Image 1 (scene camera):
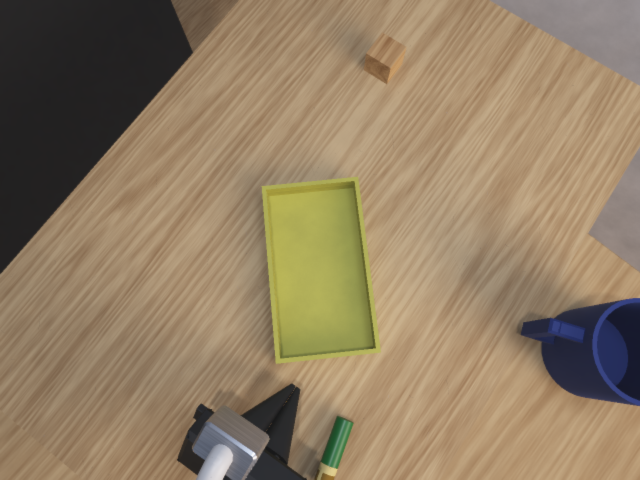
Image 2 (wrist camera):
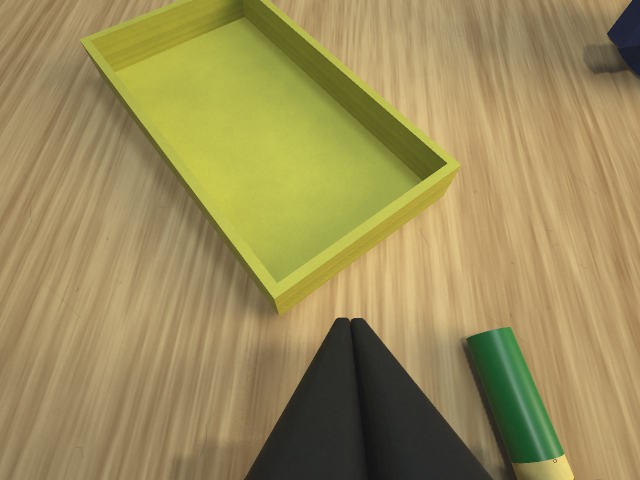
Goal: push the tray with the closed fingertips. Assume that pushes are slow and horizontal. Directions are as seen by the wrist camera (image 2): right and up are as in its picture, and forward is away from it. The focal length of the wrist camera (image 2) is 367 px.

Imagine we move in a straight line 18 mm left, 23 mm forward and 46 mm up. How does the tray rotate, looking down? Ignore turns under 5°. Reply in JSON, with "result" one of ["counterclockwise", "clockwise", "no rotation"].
{"result": "no rotation"}

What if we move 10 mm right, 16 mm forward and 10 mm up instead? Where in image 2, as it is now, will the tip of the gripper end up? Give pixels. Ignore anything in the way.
(372, 294)

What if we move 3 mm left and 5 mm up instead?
(341, 315)

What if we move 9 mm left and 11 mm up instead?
(323, 299)
